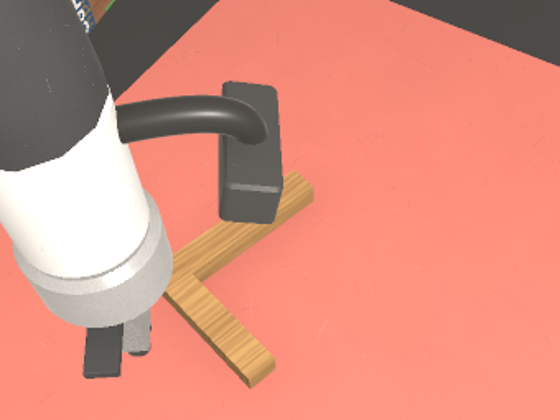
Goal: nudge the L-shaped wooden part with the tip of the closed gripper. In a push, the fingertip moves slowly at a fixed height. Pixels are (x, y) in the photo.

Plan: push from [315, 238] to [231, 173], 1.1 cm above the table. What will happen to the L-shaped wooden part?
It slides, and turns counterclockwise by about 35° (seen from above).
